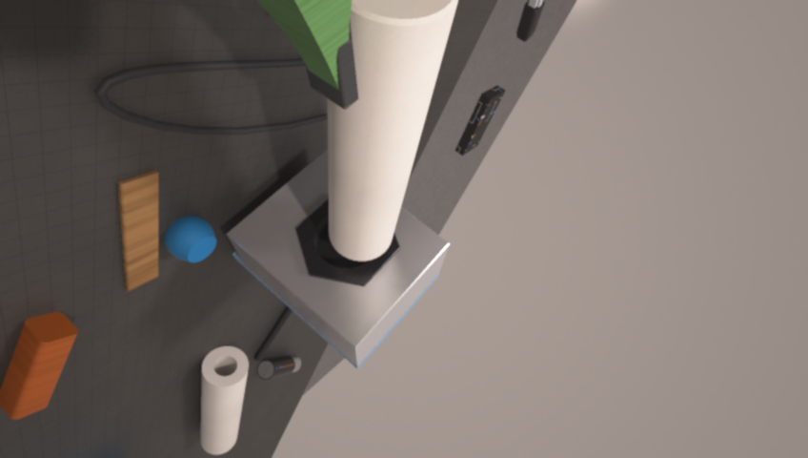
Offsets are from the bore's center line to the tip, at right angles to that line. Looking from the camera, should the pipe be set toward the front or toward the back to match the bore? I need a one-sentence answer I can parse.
It should be set toward the back.
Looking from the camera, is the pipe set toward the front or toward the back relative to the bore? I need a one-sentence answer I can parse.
It is set toward the front.
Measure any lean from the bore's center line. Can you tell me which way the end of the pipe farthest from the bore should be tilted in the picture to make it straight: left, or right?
Left
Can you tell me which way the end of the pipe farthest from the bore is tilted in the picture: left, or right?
Right
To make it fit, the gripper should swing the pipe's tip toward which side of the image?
Right
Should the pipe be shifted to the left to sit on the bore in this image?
Yes
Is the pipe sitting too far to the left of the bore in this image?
No
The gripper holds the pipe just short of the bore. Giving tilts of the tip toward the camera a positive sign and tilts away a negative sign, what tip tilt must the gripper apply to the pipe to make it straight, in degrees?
+2°
